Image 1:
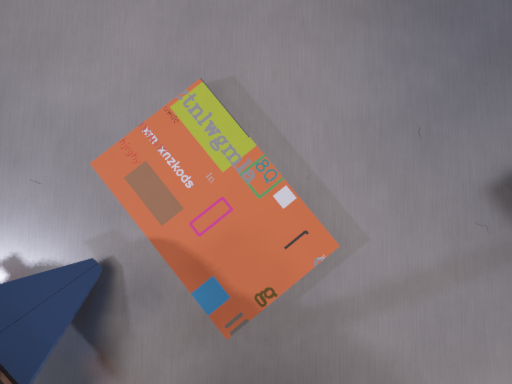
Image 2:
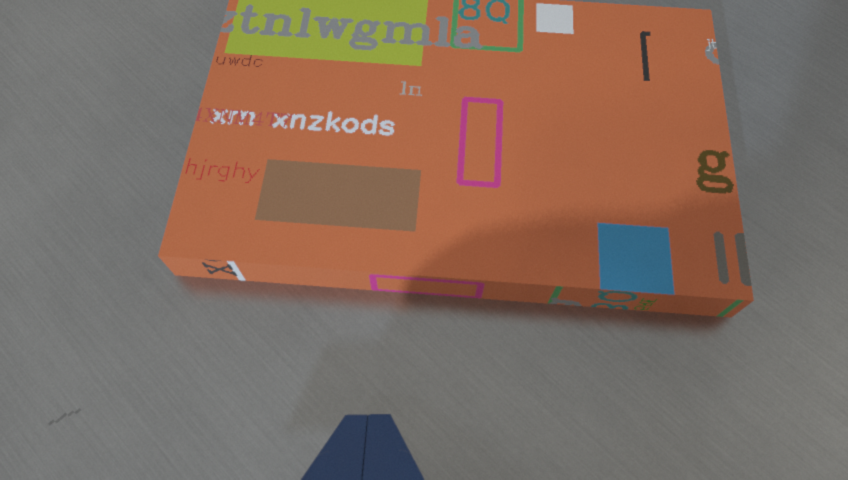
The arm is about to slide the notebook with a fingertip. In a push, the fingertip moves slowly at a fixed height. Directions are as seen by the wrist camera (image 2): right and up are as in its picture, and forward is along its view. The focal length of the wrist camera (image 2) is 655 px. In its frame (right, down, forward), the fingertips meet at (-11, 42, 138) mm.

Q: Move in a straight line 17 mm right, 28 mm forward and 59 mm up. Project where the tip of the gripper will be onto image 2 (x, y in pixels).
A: (446, 170)

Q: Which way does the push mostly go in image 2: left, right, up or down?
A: up

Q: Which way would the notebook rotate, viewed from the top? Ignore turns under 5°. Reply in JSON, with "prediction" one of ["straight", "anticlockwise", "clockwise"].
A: {"prediction": "straight"}
